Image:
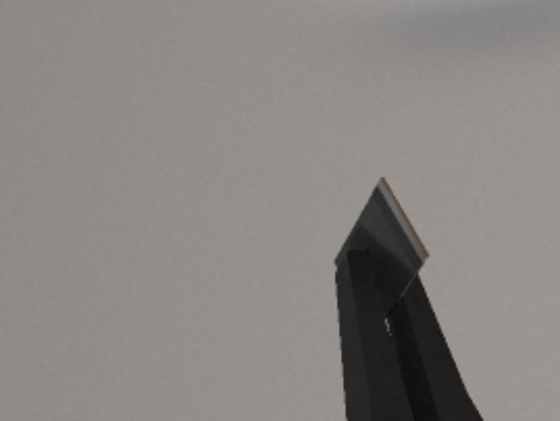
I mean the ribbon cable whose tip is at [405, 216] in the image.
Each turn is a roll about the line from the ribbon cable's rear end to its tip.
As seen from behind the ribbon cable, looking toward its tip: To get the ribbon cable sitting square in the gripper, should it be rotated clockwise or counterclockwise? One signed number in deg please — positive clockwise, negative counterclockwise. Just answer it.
-17
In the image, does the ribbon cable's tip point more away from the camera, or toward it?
Toward
